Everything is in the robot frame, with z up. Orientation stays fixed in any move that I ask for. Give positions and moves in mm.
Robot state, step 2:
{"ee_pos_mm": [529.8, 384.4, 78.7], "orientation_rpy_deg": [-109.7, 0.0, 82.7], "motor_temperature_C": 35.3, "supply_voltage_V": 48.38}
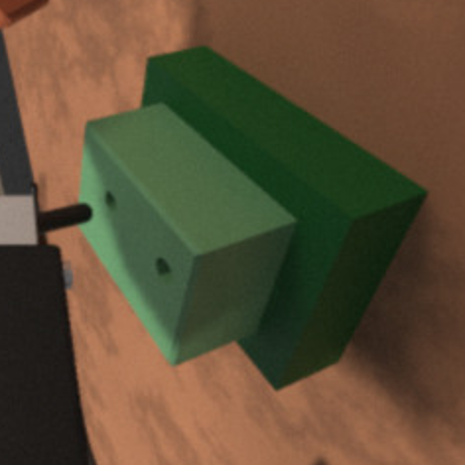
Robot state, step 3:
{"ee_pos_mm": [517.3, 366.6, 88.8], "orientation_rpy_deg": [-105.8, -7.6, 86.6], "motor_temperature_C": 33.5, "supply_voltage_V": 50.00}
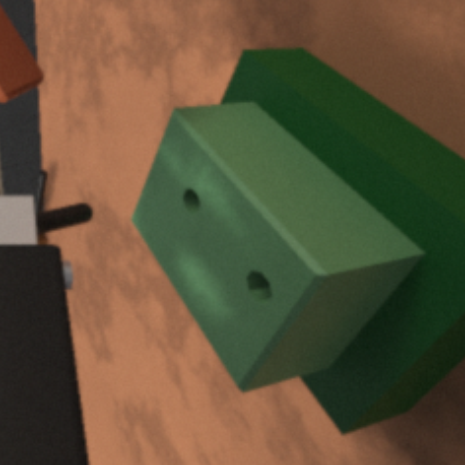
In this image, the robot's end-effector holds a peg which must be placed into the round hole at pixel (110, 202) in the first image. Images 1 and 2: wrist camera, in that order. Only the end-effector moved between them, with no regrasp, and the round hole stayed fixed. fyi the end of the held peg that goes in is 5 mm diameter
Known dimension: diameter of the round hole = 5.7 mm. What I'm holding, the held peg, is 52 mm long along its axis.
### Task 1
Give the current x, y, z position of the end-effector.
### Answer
[517.3, 366.6, 88.8]
